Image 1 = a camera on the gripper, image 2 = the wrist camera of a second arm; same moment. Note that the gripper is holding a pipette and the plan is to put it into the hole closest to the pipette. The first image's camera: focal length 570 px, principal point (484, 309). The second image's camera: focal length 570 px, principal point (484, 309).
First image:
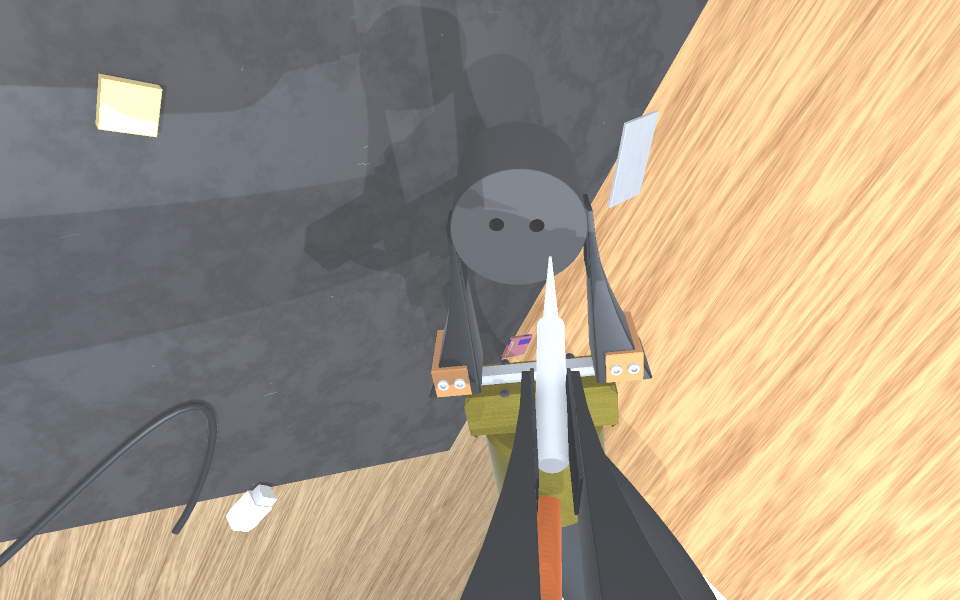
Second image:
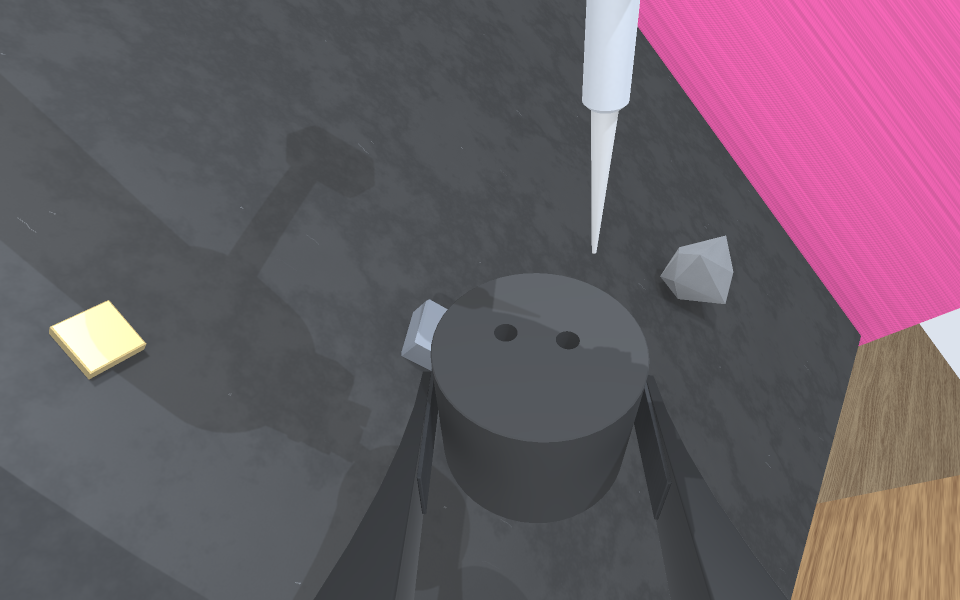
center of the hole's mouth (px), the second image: (567, 340)
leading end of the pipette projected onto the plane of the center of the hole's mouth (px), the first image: (546, 217)
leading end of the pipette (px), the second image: (594, 252)
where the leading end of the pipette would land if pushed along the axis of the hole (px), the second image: (582, 330)
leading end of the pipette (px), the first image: (550, 257)
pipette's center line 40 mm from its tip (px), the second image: (607, 73)
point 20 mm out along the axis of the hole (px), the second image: (574, 282)
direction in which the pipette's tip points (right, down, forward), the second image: [0.08, 0.69, 0.72]
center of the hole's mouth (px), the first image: (536, 225)

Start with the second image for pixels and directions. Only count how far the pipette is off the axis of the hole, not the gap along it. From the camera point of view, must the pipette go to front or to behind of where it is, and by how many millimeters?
To front, 4 mm

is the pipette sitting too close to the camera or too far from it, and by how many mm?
too far from the camera, 4 mm
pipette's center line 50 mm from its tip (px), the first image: (550, 360)
